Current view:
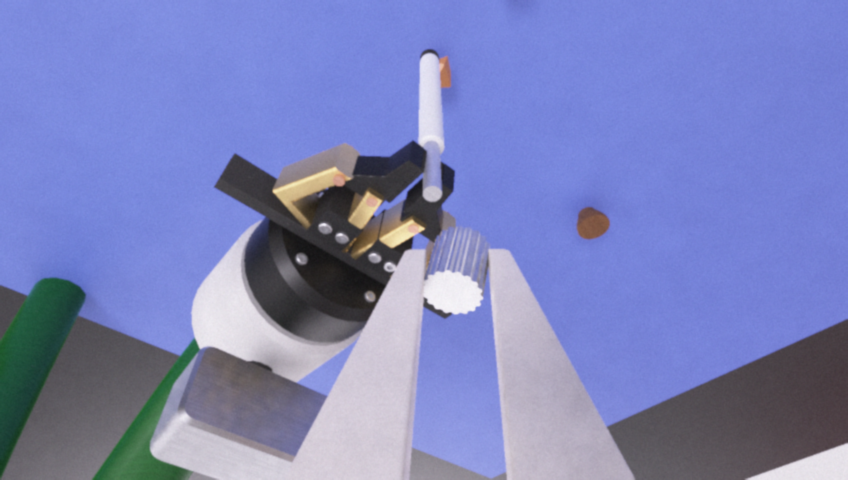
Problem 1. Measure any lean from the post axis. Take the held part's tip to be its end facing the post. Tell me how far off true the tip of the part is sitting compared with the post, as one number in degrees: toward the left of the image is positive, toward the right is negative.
-12°
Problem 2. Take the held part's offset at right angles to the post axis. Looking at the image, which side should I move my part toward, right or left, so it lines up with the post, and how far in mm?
Left, 9.1 mm
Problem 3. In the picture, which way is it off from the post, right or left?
right
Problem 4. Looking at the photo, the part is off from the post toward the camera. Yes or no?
No
